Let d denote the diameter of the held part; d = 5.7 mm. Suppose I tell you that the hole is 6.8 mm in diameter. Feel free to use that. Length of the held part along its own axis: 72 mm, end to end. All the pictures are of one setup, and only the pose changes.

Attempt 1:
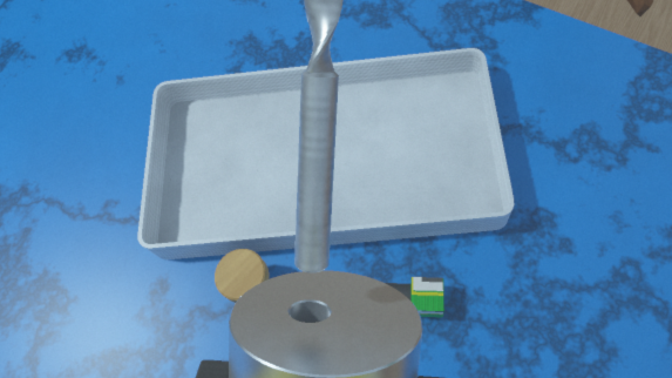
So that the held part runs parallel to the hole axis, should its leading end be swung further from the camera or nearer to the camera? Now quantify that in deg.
0.0°

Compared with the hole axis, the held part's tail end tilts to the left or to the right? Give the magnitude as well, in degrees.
0.0°
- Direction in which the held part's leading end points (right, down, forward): [-0.06, 0.96, 0.26]

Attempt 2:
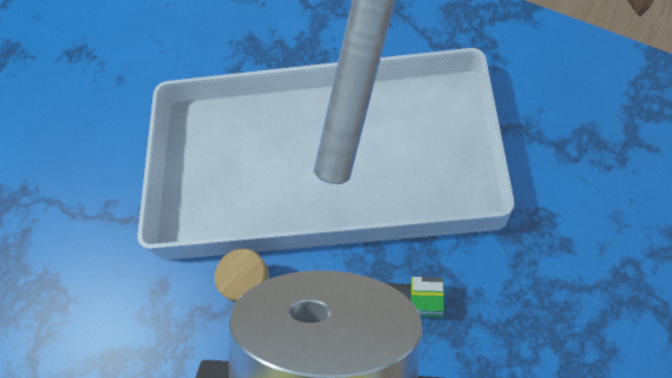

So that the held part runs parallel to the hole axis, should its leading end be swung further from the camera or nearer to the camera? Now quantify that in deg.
6.4° nearer

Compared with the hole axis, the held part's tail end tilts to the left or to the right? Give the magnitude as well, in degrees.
9.6° right
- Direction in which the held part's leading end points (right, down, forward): [-0.23, 0.91, 0.35]

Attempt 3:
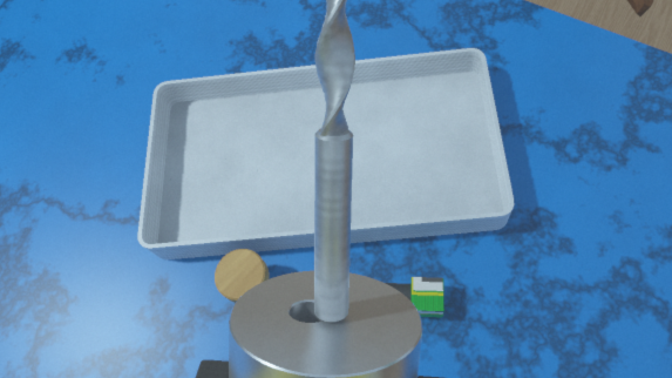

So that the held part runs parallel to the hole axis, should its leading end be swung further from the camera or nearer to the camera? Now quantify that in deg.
6.1° nearer

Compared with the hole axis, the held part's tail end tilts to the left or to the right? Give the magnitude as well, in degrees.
2.0° left
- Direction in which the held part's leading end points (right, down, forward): [-0.03, 0.93, 0.36]

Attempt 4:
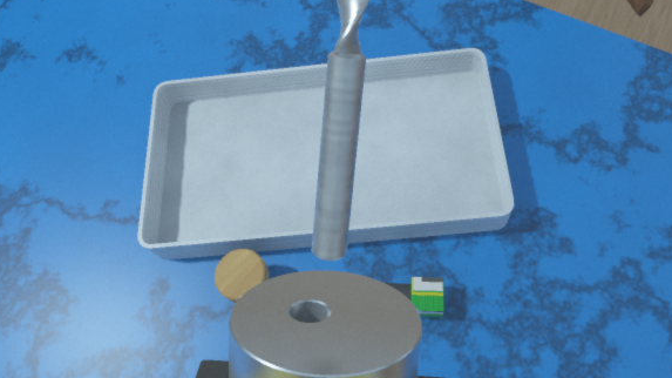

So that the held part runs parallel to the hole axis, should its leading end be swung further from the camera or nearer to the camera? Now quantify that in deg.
0.6° further

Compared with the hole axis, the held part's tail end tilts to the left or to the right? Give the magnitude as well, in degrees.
2.1° right
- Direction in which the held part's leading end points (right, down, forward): [-0.10, 0.96, 0.24]

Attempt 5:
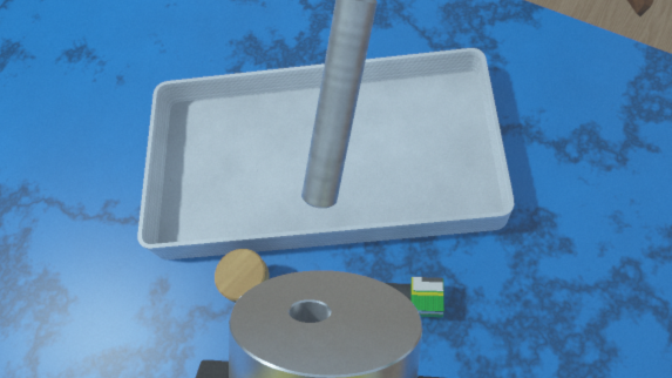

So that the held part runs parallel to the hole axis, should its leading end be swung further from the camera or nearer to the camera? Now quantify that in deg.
6.5° nearer

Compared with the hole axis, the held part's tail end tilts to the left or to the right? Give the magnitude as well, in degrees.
7.2° right
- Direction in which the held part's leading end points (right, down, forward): [-0.19, 0.92, 0.35]

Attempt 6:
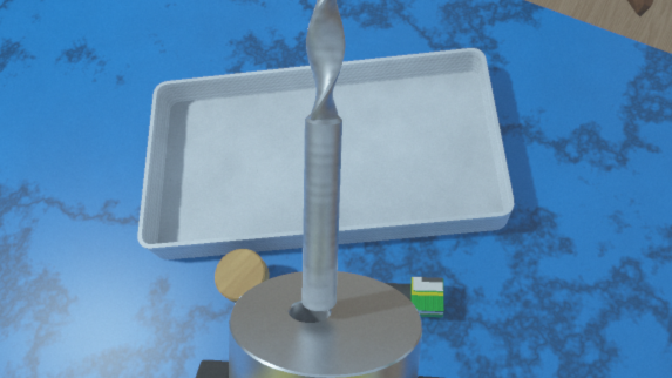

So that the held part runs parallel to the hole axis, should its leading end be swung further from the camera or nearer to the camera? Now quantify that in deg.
2.6° nearer

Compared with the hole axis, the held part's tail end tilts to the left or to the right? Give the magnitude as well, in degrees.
1.2° left
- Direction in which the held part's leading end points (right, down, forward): [-0.04, 0.95, 0.30]

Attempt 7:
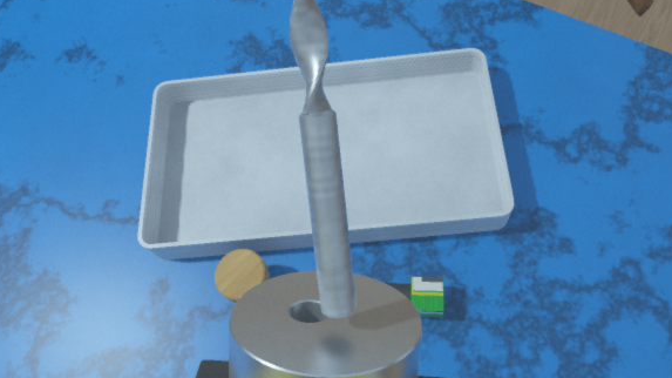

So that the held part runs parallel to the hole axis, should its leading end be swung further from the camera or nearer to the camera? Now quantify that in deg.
5.1° further

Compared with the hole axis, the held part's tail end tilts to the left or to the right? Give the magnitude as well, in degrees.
9.0° left
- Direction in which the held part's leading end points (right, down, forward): [0.10, 0.98, 0.17]

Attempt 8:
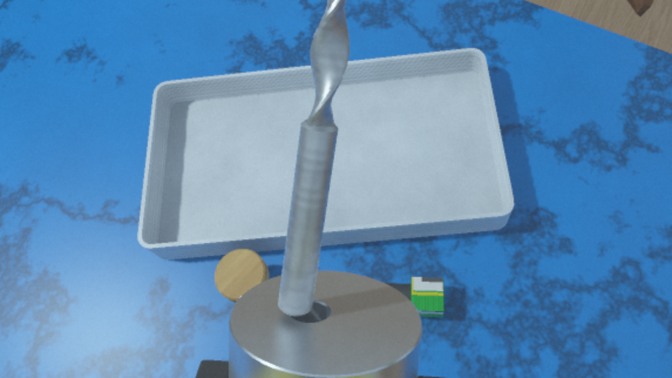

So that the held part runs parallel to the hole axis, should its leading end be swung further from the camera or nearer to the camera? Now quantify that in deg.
3.0° nearer

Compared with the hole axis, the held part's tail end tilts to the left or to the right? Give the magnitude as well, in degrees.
5.0° right
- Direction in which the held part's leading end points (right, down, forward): [-0.15, 0.94, 0.30]
